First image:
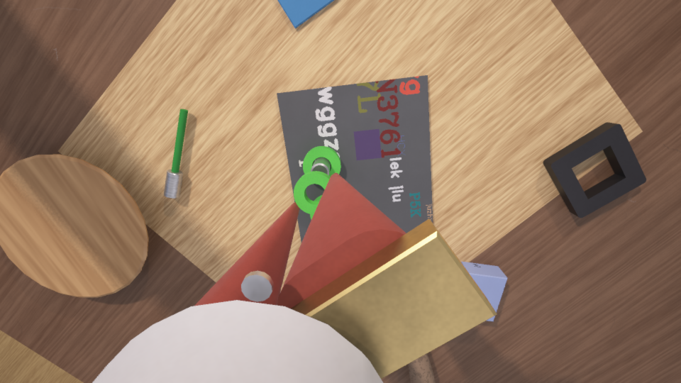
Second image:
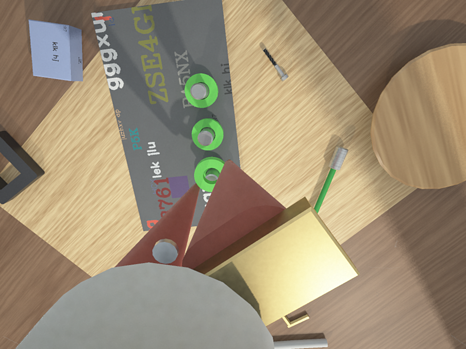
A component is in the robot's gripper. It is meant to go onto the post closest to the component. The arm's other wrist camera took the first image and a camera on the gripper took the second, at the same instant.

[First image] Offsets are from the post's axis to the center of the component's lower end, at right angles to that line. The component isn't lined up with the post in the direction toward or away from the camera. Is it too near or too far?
Too far
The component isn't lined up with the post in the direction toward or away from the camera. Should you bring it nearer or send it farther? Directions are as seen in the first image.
Nearer
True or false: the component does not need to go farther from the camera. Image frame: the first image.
True
